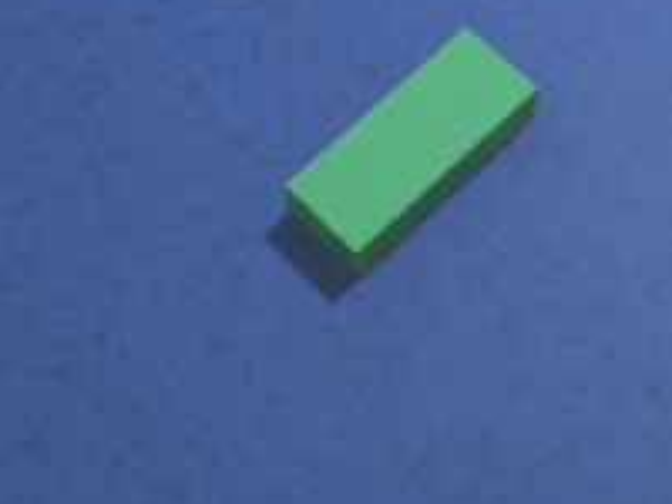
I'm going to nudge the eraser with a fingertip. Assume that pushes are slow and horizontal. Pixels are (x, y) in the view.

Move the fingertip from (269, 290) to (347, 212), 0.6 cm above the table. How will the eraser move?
It slides along with almost no turn.
